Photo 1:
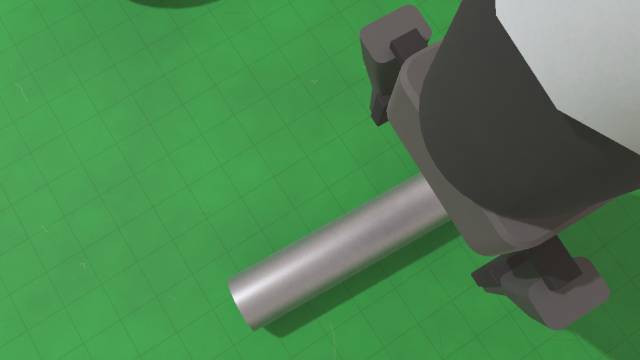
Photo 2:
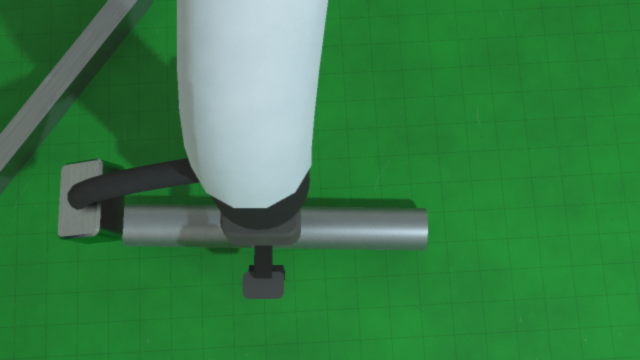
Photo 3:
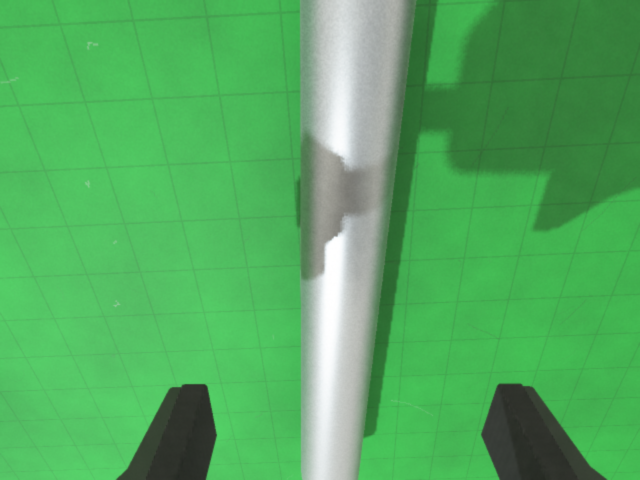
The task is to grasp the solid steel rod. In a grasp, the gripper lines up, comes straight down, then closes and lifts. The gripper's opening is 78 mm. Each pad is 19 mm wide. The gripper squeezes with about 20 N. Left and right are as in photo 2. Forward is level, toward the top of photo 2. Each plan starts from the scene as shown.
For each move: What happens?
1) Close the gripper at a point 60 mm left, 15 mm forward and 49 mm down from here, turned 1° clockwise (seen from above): It swings in the fingers, since they grip too far from its center of mass.
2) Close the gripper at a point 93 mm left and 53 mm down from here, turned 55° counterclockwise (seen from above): A finger hits the solid steel rod on the way in.
